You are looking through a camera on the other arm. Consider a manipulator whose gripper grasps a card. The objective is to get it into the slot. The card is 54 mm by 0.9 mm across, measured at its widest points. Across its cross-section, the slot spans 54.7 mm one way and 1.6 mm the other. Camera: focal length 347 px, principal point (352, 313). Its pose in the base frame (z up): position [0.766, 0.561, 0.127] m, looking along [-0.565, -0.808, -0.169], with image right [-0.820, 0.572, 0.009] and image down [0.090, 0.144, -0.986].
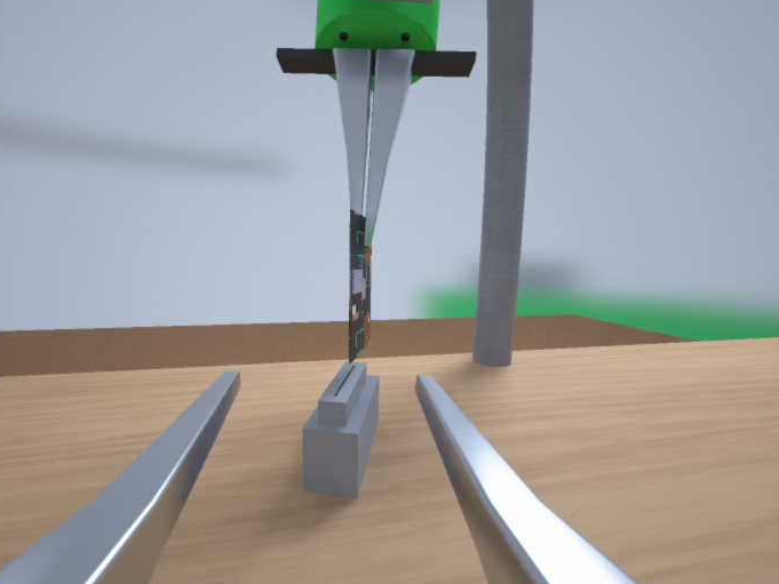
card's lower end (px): (360, 352)
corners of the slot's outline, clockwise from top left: (352, 365), (355, 365), (336, 396), (333, 395)
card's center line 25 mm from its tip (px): (361, 314)
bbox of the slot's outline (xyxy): [333, 365, 355, 396]
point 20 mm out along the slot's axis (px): (345, 347)
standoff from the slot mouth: 13 mm
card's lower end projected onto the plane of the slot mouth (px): (360, 372)
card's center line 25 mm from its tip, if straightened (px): (361, 314)
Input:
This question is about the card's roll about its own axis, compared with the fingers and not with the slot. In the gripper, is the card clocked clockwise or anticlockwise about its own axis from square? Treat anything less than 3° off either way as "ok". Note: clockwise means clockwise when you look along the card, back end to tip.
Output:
clockwise
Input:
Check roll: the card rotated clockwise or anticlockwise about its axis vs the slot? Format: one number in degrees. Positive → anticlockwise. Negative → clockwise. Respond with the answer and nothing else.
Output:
-4
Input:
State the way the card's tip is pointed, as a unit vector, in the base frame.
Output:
[0.02, 0.02, -1.00]
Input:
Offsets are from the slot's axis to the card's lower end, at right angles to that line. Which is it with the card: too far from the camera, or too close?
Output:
Too far from the camera, 12 mm.
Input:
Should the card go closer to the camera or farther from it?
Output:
Closer
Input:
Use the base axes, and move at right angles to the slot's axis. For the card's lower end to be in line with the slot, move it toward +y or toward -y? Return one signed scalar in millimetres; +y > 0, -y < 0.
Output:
4
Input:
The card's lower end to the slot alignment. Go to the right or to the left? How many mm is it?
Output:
9 mm left
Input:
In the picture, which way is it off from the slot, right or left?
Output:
right
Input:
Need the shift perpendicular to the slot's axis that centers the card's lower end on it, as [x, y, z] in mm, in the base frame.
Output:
[14.2, 4.3, 0.0]
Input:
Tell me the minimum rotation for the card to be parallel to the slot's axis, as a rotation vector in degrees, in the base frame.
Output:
[-1, 1, 0]
